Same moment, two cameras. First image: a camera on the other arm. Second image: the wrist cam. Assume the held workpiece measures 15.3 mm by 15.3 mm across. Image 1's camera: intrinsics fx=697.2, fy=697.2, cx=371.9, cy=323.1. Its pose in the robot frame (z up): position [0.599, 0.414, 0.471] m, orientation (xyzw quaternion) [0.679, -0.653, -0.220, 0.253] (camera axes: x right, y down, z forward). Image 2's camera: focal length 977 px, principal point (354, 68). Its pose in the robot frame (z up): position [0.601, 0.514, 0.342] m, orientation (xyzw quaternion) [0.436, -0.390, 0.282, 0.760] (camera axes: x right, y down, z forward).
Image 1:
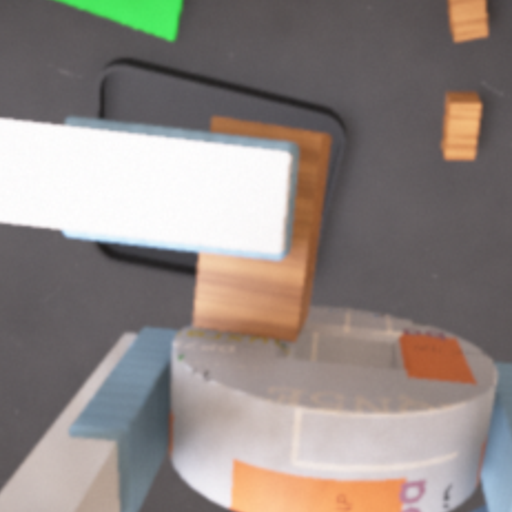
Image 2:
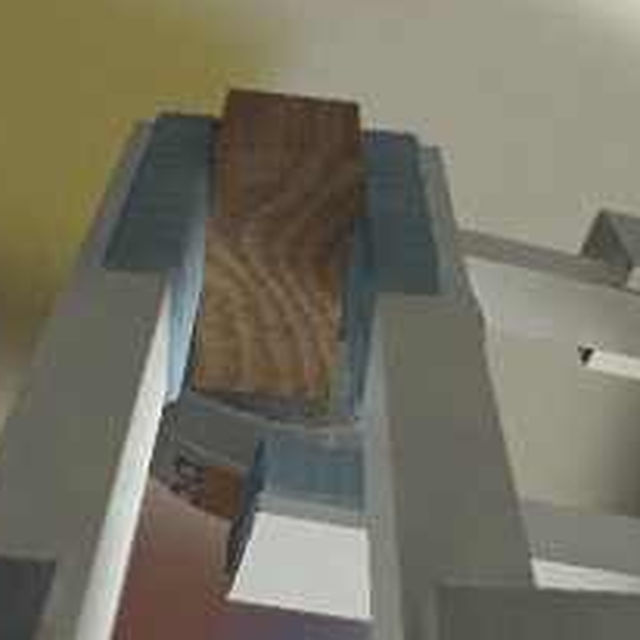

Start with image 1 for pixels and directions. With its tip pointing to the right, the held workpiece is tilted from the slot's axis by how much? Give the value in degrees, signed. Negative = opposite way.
-2

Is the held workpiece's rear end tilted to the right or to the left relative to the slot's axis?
Right

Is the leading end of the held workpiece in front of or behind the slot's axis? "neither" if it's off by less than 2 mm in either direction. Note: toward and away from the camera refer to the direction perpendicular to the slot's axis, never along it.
Behind

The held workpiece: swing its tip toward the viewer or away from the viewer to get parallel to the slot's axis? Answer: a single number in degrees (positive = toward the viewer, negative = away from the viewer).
-1

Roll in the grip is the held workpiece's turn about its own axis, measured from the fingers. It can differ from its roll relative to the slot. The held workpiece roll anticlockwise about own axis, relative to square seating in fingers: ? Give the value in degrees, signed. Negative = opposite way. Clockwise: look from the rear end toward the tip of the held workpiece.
0
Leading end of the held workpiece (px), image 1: (254, 322)
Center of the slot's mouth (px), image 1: (344, 343)
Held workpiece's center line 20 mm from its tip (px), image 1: (268, 195)
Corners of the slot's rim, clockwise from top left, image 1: (296, 323), (395, 333), (400, 366), (286, 355)
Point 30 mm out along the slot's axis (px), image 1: (365, 145)
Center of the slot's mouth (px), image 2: (288, 289)
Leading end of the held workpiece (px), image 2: (264, 352)
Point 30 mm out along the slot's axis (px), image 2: (321, 84)
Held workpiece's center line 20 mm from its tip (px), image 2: (282, 203)
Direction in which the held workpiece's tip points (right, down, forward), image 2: [-0.13, 0.93, 0.34]
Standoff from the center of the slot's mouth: 1 mm
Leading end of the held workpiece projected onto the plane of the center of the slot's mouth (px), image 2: (263, 359)
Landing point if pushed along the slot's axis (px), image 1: (254, 328)
